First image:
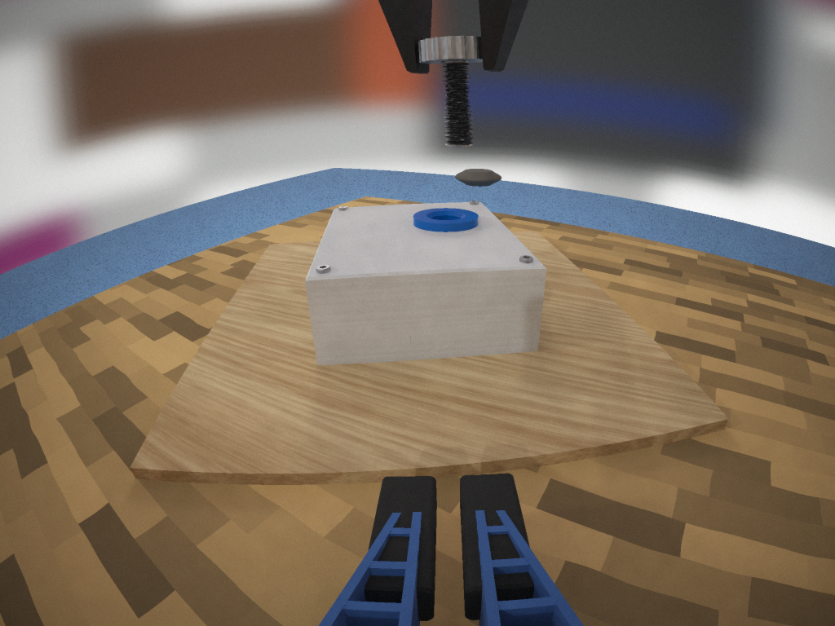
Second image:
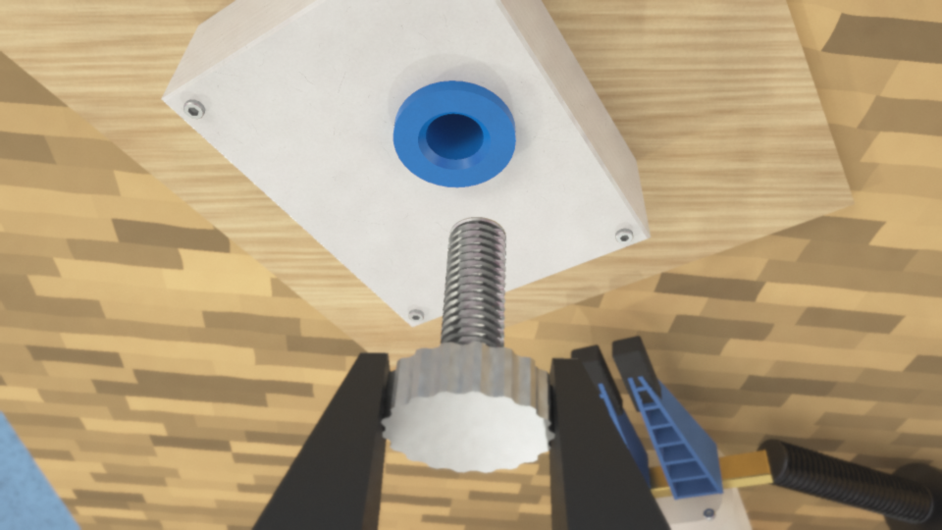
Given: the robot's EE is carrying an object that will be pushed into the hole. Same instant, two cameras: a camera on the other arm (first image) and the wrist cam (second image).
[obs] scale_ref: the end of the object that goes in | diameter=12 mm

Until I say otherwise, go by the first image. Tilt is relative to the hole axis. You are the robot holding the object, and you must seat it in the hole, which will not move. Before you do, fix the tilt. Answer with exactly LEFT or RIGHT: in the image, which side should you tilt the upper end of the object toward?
RIGHT
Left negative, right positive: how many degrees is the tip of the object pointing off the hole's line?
2.0°
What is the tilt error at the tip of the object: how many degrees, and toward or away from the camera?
1.7° away from the camera
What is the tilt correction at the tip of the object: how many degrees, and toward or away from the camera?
1.7° toward the camera
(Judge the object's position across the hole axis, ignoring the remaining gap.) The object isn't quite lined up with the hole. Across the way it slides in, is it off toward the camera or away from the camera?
toward
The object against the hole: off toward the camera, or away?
toward the camera
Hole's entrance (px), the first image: (445, 215)
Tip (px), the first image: (459, 145)
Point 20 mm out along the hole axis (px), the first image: (445, 170)
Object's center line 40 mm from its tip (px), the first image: (454, 51)
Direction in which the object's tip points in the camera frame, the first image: [0.06, 0.88, 0.47]
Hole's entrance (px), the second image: (454, 141)
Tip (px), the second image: (477, 235)
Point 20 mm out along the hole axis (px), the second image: (450, 200)
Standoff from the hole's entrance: 30.9 mm
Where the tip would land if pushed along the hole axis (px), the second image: (480, 139)
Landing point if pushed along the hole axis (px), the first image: (459, 216)
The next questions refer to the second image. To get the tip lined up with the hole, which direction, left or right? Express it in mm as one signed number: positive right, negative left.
-6.0
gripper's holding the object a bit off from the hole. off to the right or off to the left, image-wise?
to the right
